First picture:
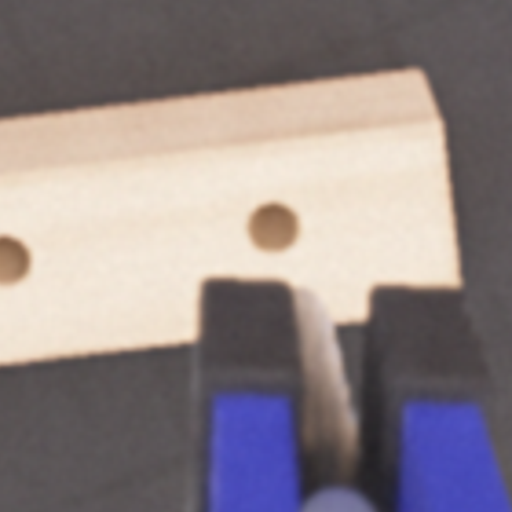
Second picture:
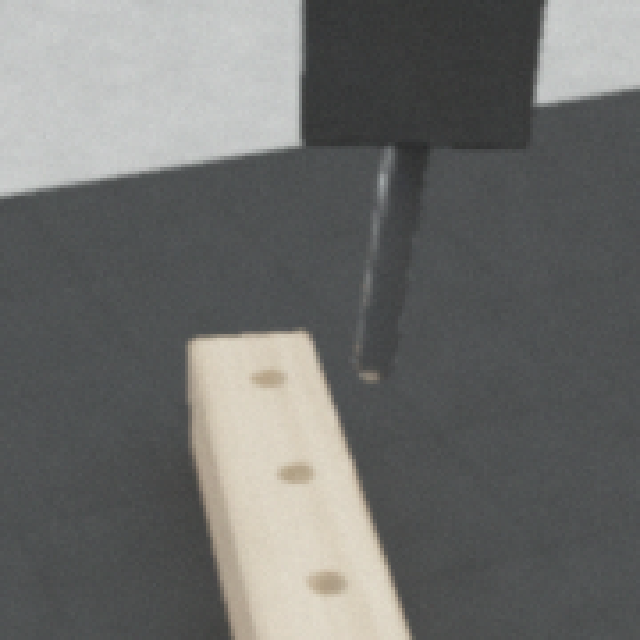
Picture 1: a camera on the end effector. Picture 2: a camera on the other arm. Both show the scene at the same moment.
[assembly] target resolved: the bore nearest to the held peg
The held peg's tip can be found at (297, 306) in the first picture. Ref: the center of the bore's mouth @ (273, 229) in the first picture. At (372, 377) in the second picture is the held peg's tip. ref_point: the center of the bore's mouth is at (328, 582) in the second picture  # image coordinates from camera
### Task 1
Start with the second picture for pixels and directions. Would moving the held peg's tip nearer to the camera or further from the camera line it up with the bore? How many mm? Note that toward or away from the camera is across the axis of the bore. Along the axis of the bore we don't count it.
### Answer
1 mm further
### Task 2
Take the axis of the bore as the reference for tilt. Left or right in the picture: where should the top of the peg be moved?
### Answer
Left
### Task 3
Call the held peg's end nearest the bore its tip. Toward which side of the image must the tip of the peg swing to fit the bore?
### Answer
Right
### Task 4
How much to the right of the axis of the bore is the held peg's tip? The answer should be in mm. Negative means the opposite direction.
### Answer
4
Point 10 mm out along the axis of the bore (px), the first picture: (277, 269)
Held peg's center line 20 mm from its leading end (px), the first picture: (312, 392)
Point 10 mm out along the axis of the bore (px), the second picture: (330, 513)
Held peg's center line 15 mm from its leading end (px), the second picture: (391, 251)
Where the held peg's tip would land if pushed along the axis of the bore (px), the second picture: (361, 586)
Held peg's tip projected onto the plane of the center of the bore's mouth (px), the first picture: (282, 186)
